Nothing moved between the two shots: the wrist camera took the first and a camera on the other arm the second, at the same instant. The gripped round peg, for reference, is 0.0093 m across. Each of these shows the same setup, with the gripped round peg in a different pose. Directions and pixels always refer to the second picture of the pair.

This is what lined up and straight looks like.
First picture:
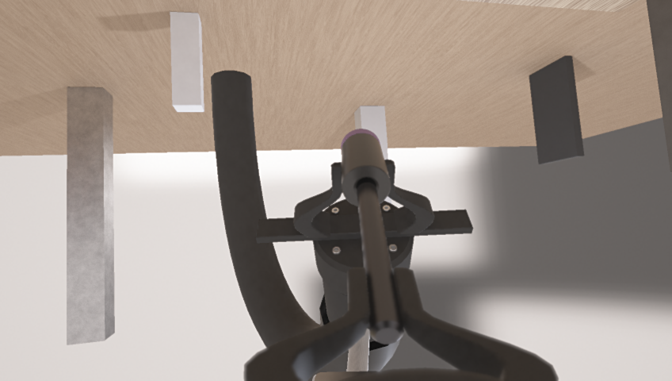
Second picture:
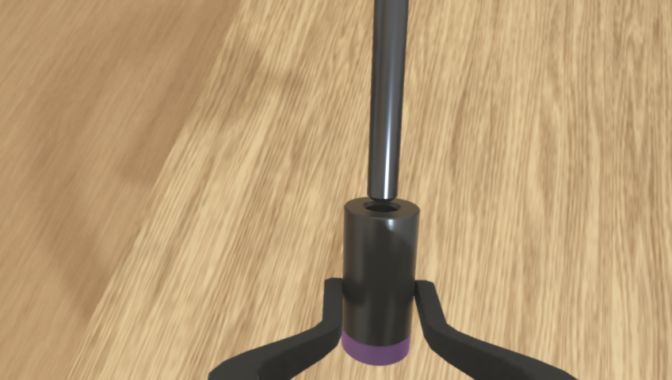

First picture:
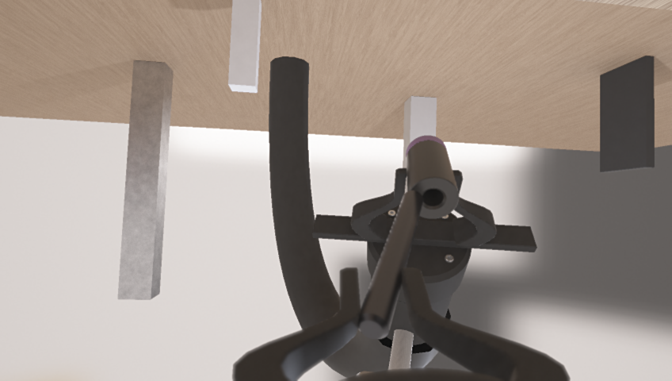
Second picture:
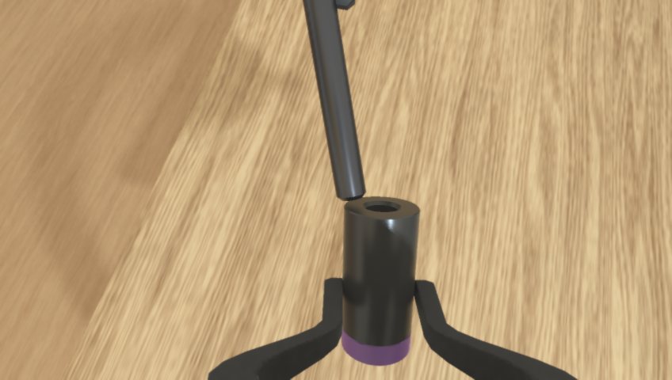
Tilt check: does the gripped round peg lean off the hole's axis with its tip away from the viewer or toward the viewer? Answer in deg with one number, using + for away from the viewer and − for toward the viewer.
-4
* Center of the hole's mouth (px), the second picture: (381, 206)

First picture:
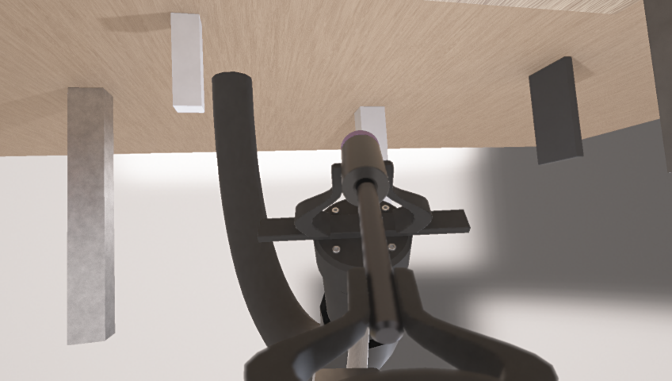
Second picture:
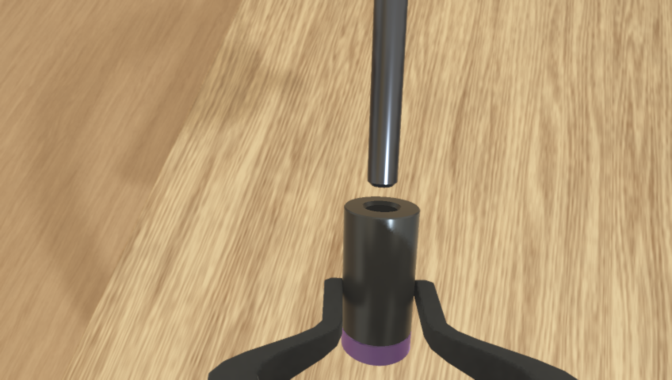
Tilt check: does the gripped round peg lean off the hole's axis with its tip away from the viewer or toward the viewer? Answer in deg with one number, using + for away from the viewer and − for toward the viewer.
0
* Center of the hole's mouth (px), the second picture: (381, 206)

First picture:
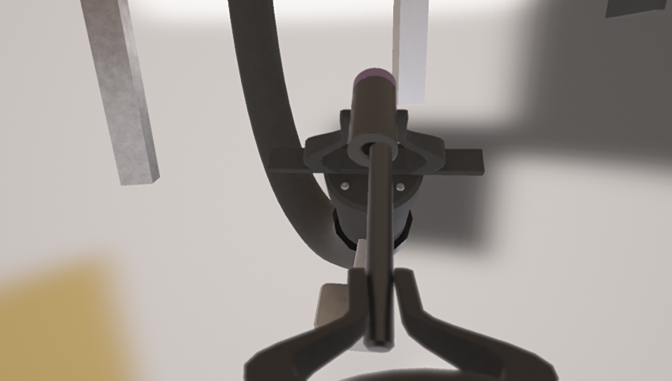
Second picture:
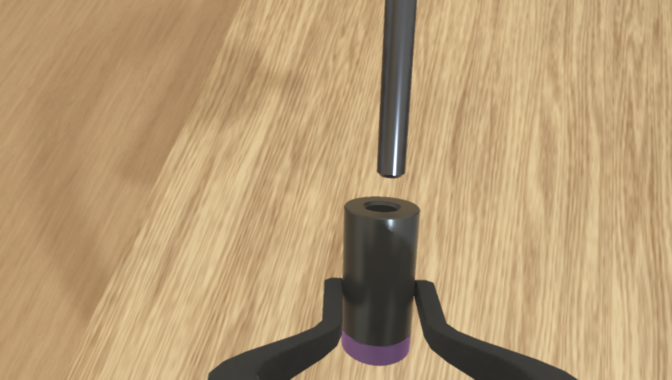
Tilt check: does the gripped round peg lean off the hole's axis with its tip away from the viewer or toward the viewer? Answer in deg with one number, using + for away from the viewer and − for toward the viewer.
1
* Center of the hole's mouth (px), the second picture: (381, 206)

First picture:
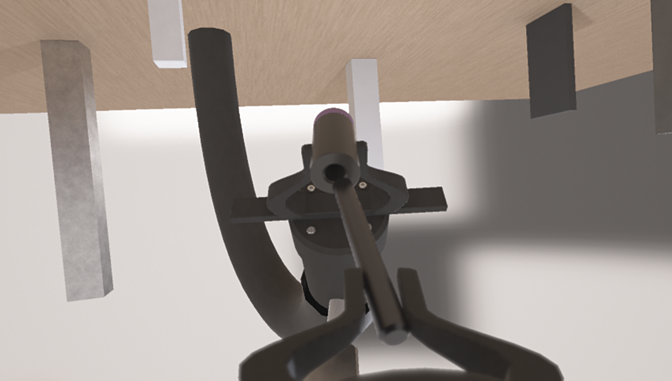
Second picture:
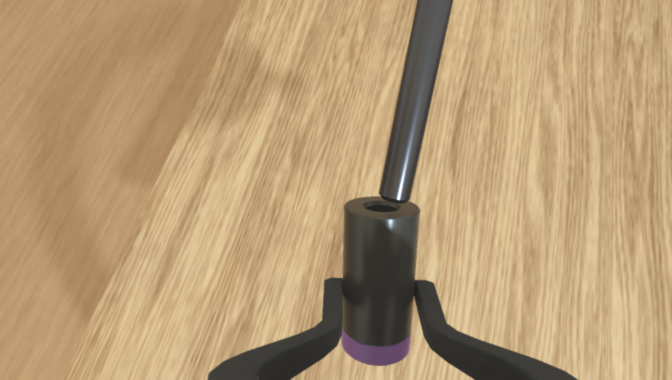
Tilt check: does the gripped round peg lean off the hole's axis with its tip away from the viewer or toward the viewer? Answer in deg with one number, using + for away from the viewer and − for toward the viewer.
-5
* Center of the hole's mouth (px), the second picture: (381, 206)
